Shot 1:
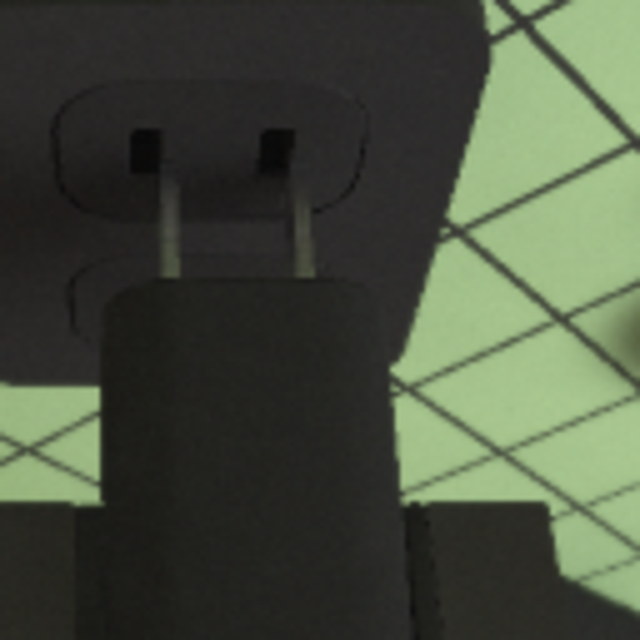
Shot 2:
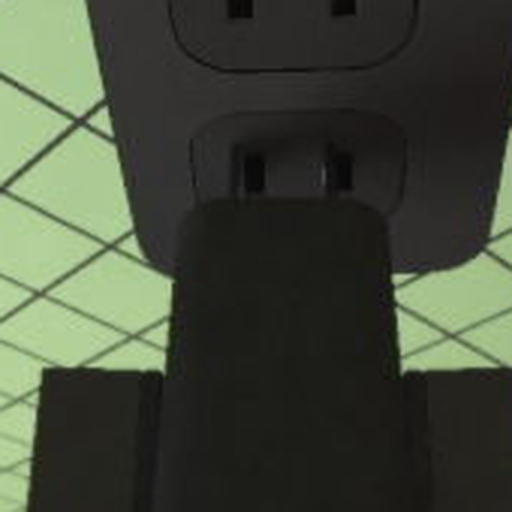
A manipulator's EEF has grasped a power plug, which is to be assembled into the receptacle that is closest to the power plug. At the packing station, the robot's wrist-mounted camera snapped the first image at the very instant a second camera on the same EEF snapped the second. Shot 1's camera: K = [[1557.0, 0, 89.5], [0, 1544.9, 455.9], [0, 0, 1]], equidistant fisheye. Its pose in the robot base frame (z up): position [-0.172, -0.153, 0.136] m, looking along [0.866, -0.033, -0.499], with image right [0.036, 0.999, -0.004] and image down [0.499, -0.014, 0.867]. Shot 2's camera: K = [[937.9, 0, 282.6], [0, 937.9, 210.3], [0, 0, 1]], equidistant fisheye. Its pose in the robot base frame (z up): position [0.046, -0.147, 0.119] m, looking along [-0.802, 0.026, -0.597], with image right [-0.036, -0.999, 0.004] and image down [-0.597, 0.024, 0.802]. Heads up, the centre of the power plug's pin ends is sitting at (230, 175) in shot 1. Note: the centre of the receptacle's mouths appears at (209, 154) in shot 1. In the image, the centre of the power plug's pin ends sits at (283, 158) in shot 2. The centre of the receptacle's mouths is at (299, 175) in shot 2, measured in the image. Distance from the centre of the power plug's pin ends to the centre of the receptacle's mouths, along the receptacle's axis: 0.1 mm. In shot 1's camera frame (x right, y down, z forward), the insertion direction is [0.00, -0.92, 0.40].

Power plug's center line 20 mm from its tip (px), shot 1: (239, 352)
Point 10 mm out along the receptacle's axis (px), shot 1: (213, 240)
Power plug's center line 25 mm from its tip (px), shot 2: (283, 301)
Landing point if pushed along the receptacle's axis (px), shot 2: (283, 157)
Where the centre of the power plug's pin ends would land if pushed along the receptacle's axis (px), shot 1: (230, 174)
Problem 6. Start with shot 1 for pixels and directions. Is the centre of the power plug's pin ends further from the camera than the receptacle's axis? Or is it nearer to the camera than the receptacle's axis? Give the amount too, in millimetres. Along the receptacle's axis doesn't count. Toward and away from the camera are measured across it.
3.7 mm further
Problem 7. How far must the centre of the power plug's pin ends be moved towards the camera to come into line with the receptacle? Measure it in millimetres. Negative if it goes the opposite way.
3.7
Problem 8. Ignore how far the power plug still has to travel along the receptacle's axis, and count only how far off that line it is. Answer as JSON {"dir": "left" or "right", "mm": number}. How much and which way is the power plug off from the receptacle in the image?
{"dir": "right", "mm": 1.9}
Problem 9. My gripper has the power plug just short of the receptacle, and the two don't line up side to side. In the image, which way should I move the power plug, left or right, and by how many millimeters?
Left, 1.9 mm
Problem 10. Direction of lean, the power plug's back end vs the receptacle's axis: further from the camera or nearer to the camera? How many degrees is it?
0°
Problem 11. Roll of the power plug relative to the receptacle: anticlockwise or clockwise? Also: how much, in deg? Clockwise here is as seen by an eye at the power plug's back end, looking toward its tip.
2° clockwise
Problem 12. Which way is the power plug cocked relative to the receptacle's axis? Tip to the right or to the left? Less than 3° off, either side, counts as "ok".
ok
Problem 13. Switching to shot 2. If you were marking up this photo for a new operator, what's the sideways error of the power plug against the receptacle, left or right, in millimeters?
Left, 2.2 mm
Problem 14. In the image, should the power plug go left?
No
